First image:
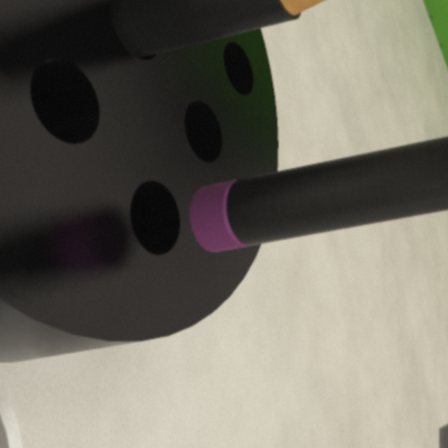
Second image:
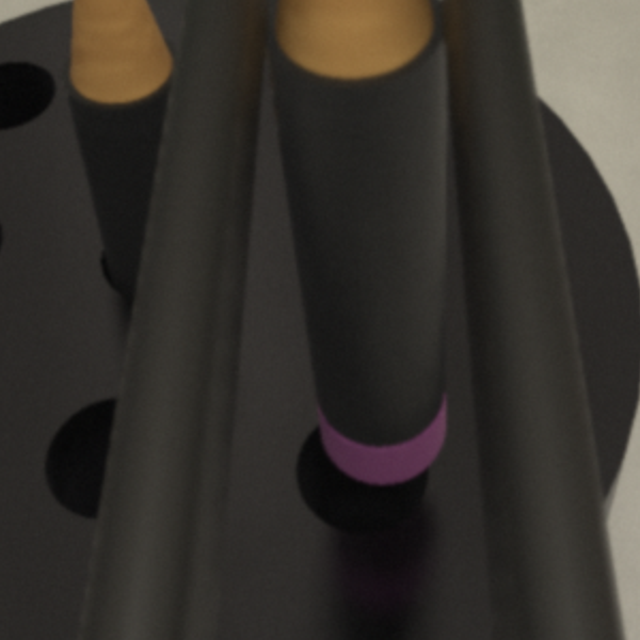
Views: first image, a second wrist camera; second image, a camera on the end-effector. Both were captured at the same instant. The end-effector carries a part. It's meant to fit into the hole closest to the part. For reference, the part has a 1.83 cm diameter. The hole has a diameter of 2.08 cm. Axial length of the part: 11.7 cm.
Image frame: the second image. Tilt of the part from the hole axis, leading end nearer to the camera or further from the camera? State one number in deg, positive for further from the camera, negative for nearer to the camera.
3

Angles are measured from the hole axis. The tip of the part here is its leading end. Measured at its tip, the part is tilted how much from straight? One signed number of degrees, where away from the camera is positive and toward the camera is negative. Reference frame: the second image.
+3°

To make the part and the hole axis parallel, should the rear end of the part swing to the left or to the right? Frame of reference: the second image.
right

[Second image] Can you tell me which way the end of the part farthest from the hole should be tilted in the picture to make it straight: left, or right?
Right

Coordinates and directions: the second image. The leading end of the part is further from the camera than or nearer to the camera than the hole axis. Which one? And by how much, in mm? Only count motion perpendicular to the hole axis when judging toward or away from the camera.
1 mm nearer

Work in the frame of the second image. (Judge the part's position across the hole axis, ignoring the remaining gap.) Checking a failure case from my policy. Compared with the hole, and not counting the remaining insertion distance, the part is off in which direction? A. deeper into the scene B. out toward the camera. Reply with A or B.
B

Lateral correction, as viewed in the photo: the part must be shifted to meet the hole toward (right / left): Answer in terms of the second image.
Left

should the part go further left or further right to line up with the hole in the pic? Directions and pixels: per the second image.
further left
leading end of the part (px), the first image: (208, 219)
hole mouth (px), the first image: (156, 217)
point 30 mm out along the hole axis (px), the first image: (256, 197)
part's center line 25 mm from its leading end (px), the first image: (291, 203)
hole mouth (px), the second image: (362, 468)
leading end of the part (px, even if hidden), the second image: (383, 426)
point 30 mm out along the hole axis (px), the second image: (360, 359)
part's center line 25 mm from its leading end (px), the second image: (376, 334)
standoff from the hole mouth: 15 mm
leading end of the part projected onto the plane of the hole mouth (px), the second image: (383, 476)
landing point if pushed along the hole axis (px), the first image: (161, 228)

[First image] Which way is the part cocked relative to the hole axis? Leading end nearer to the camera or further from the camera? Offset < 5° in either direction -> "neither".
neither

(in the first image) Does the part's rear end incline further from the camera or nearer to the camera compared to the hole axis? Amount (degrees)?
3° nearer
